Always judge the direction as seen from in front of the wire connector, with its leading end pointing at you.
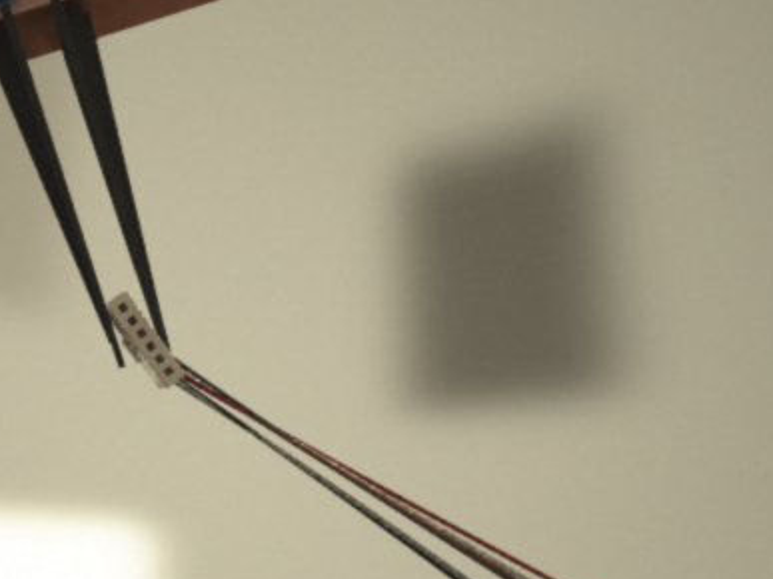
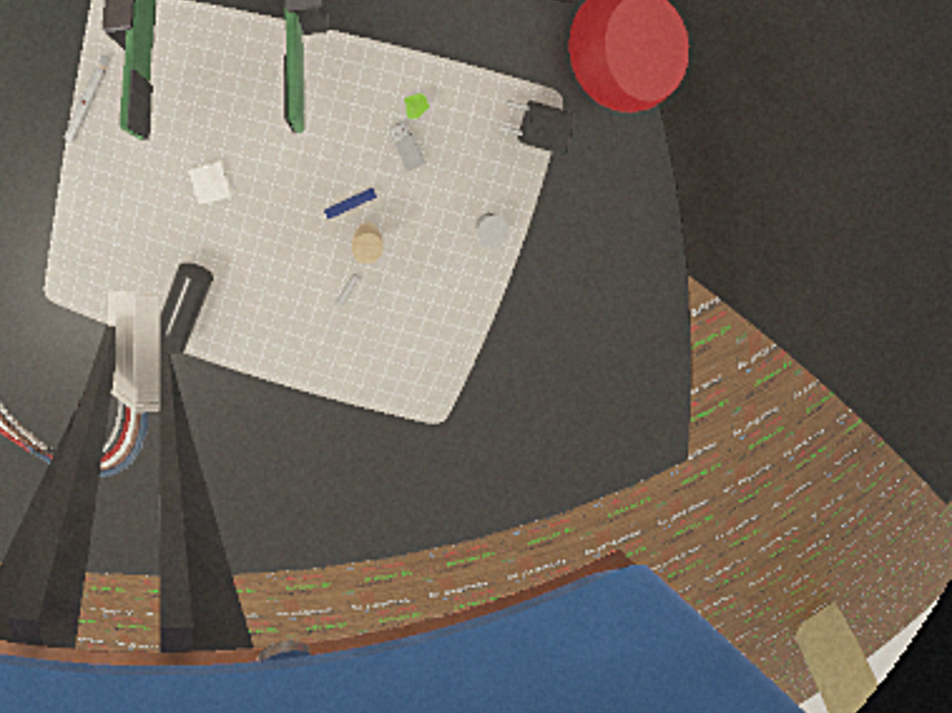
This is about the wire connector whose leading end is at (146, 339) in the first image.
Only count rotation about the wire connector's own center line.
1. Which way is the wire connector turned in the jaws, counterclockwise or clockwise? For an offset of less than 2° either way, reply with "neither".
counterclockwise

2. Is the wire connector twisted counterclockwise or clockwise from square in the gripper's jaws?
counterclockwise

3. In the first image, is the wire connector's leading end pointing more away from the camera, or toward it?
toward
